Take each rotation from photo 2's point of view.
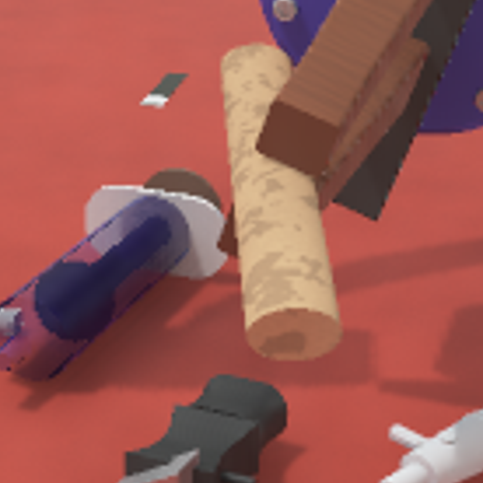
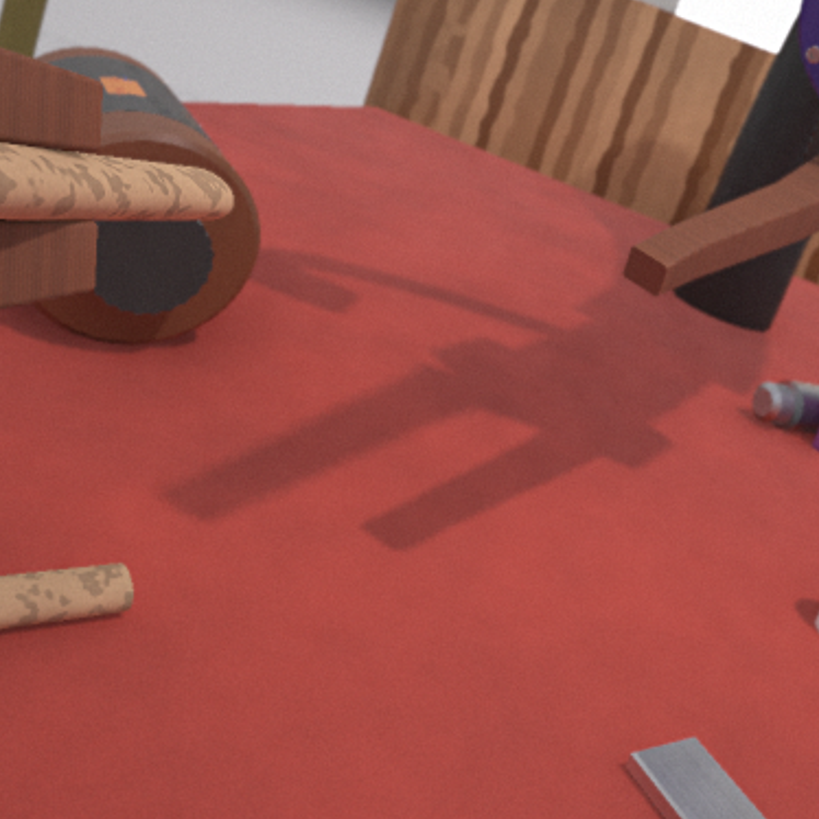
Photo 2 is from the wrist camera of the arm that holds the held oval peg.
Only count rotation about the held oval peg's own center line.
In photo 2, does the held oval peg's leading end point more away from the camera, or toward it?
Away
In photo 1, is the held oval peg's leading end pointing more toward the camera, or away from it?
Toward
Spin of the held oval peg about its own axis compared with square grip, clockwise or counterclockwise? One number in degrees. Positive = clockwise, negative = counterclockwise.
17.3
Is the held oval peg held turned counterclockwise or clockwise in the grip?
Clockwise
